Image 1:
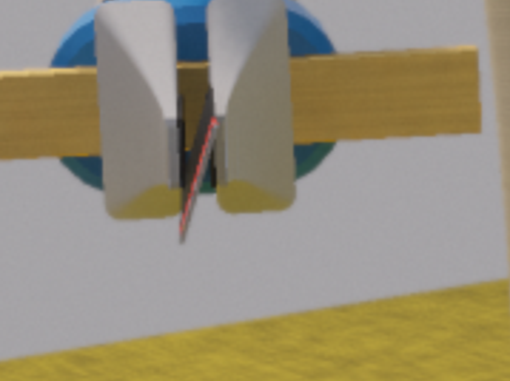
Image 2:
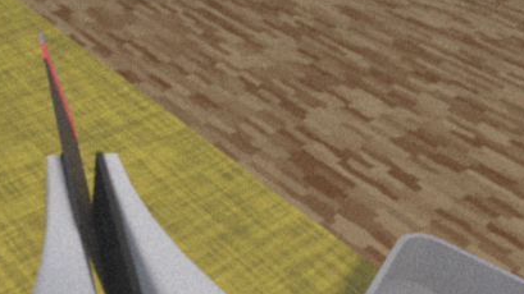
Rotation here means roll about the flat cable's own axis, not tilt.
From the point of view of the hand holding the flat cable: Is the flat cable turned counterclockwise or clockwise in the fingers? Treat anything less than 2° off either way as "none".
Counterclockwise
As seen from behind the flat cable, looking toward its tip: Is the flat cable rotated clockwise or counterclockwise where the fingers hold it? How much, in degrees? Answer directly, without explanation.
Counterclockwise, 19°
